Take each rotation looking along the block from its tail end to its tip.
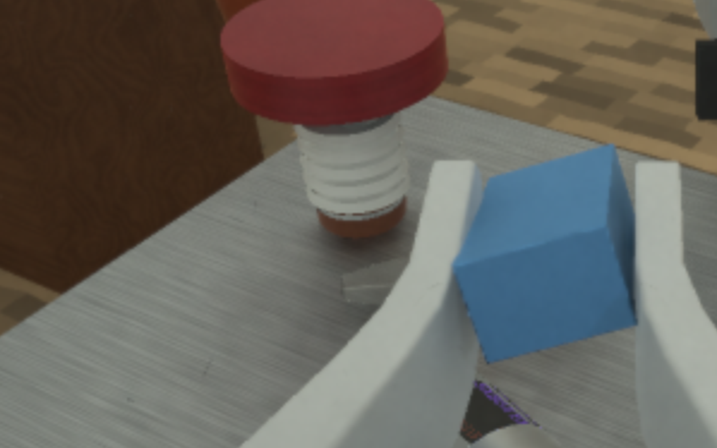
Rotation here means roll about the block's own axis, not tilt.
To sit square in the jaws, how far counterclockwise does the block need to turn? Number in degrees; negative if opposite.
-16
